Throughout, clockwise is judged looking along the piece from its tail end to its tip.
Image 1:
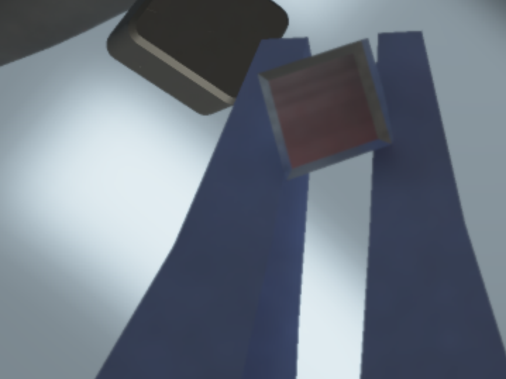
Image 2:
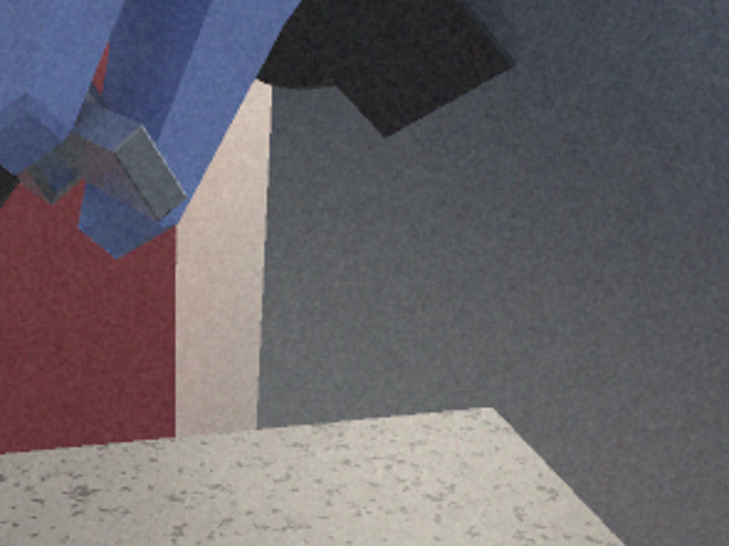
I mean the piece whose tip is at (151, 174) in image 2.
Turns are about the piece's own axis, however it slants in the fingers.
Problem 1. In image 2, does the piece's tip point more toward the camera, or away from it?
Toward
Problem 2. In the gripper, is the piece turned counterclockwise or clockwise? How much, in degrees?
Counterclockwise, 15°
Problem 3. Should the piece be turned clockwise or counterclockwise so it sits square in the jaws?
Clockwise
